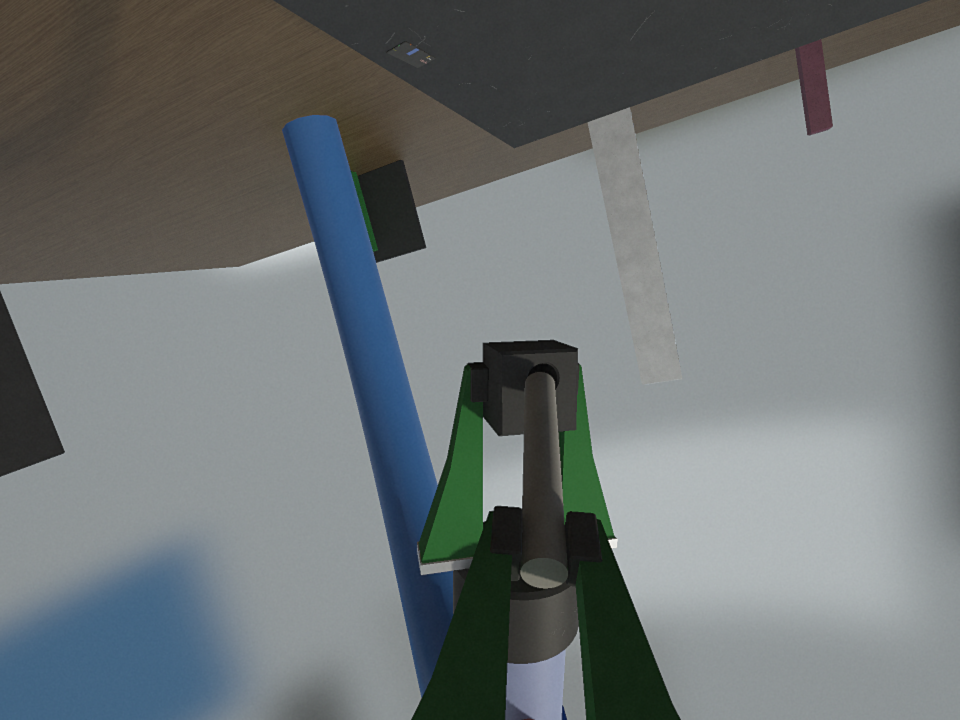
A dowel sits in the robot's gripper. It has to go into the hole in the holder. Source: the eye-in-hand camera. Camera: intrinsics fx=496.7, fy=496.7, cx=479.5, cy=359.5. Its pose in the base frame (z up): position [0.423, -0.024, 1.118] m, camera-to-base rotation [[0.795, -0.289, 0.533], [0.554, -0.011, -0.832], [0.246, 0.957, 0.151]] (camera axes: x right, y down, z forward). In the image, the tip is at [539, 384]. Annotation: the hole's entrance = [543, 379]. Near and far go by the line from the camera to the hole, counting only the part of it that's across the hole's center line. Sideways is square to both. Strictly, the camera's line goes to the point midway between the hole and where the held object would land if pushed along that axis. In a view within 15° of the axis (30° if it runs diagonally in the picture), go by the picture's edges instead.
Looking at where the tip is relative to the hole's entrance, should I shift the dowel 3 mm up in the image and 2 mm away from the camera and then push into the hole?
No. Swing the dowel's back end 27.2 degrees up in the image and 3.4 degrees away from the camera, pivoting on its tip. Then make that move, and push it straight in.
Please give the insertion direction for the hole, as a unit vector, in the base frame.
[0.39, -0.92, -0.07]
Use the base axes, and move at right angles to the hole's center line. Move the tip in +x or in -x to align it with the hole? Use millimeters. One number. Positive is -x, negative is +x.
-3
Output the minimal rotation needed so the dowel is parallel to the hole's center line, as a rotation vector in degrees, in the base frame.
[-16, -5, -22]
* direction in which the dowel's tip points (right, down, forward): [0.09, -0.51, 0.86]
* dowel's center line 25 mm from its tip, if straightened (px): [563, 399]
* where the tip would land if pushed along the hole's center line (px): [536, 382]
